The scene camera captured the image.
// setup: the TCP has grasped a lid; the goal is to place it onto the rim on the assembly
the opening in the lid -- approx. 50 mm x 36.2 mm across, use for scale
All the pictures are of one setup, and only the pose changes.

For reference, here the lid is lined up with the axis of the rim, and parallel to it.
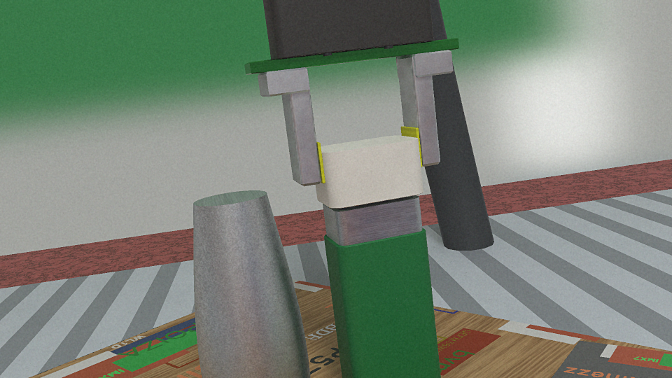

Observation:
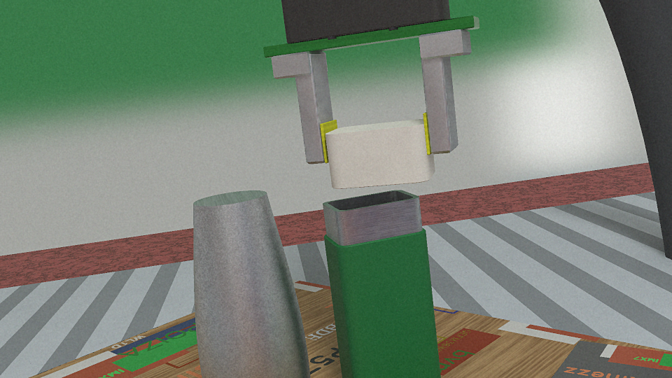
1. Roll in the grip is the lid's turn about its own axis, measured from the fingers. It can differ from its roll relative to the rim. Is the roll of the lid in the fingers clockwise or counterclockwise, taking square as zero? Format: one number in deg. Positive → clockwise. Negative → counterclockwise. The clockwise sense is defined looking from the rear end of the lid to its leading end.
-5
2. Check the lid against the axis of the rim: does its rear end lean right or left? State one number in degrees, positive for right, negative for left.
0
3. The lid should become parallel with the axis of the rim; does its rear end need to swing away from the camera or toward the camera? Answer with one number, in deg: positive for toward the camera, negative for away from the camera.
0
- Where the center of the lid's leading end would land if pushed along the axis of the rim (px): (386, 198)

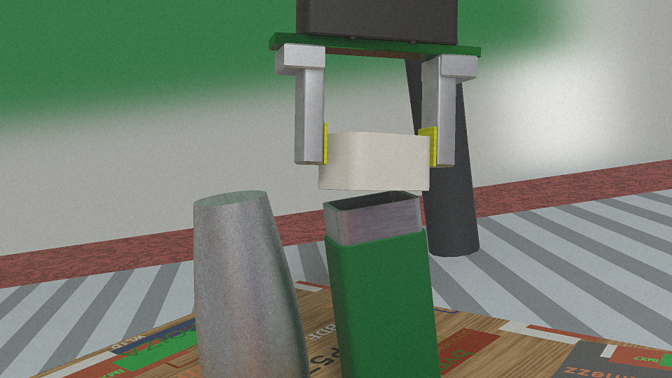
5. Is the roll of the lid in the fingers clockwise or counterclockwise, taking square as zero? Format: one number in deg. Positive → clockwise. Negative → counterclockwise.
-20
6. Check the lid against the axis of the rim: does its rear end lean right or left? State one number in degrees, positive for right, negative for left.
8
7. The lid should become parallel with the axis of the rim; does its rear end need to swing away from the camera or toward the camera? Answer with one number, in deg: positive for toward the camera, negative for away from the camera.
9
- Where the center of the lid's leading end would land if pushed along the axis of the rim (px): (375, 201)

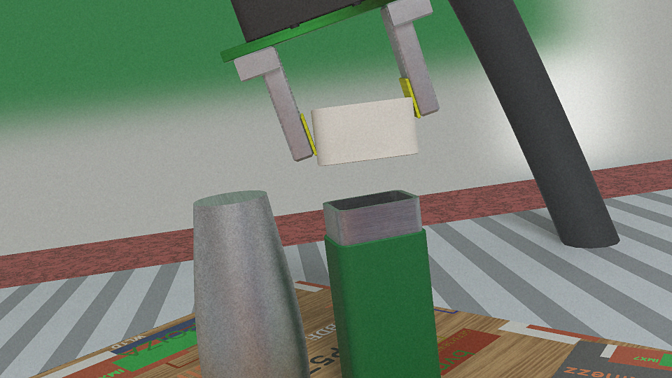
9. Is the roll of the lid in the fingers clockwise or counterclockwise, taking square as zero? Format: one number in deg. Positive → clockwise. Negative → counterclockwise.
-1
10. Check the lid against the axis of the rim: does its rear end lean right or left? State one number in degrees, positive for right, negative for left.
0
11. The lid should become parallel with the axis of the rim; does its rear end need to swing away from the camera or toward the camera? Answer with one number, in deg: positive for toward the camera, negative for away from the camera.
5
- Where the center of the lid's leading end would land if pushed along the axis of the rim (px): (371, 201)

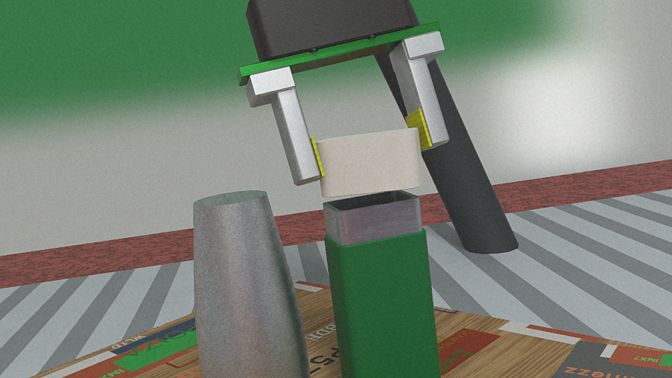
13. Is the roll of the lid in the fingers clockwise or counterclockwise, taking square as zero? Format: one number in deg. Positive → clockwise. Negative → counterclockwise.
27
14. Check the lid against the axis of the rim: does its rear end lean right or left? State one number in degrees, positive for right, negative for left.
-1
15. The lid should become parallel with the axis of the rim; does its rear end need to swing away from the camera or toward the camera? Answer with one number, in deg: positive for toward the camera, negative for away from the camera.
3
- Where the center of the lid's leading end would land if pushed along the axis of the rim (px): (375, 200)

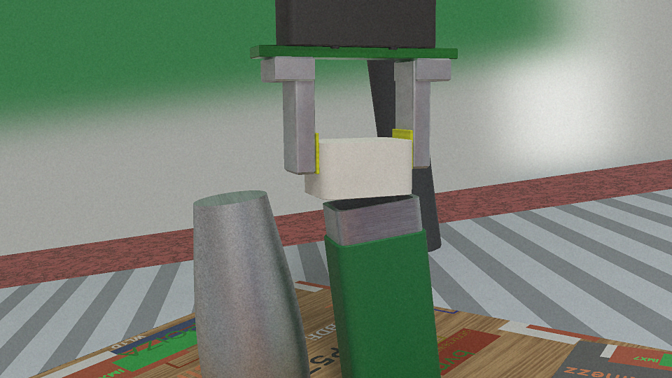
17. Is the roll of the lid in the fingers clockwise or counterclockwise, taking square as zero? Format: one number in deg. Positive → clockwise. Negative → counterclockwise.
0
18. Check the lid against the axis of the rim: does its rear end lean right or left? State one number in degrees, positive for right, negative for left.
6
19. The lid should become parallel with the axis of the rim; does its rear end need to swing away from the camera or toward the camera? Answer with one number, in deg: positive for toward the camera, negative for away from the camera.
2
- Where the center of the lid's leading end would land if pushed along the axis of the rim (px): (358, 200)

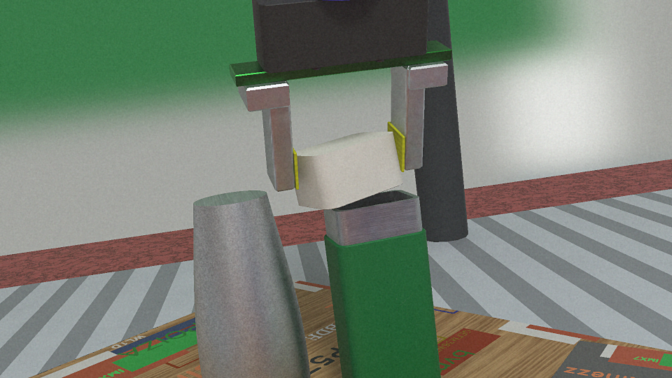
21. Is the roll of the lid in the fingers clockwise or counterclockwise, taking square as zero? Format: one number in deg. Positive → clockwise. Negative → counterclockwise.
-17
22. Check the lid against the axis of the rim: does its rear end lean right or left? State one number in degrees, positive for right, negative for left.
-5
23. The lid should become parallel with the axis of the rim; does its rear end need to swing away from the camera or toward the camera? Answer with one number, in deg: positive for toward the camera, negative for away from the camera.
-2
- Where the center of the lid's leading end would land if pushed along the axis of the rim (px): (351, 199)

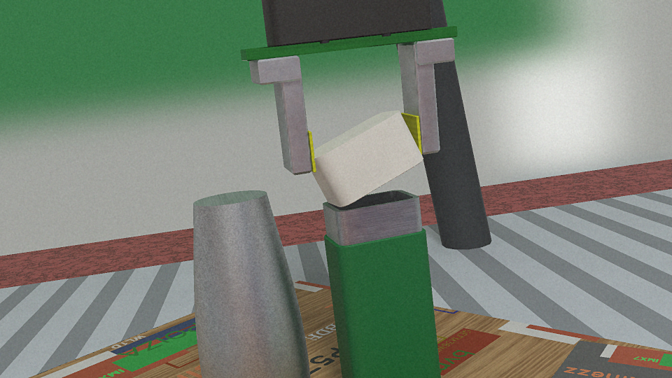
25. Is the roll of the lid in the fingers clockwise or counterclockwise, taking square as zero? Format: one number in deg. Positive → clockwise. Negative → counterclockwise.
1
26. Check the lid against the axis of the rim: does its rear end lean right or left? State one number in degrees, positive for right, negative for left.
-21
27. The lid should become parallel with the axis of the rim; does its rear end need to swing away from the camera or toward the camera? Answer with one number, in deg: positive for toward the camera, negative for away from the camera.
-3
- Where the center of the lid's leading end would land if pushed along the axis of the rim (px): (376, 198)
